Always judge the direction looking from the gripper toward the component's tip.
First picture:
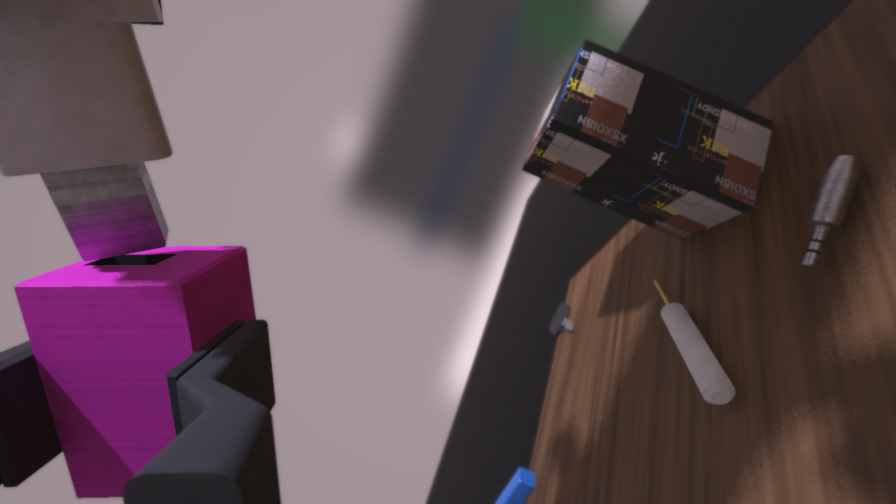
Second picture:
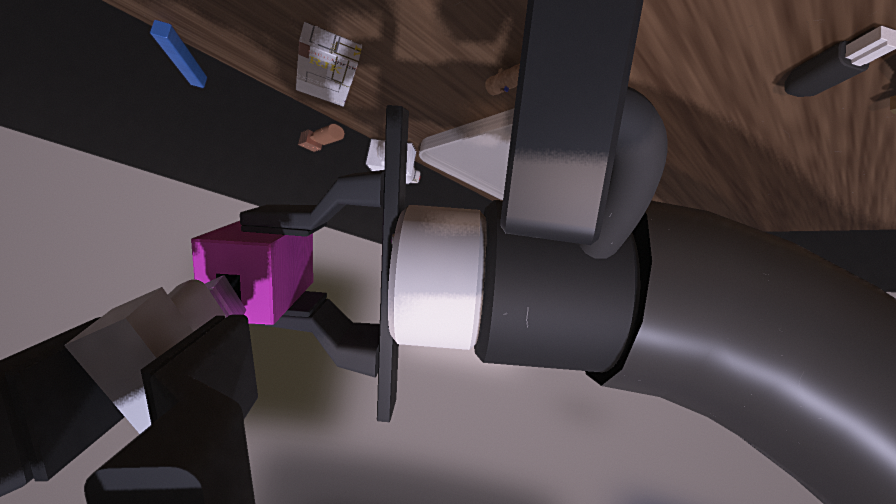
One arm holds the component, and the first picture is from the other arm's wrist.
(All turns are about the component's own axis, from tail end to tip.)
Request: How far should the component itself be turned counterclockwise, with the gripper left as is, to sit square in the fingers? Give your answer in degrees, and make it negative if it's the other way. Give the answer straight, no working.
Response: -21
